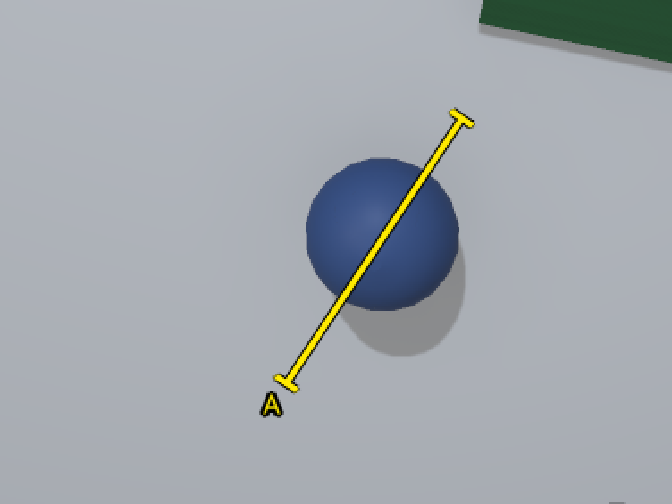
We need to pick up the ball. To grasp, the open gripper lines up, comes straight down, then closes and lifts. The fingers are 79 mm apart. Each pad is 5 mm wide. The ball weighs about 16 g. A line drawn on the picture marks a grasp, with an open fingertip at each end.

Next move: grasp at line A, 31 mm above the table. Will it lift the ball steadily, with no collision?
No
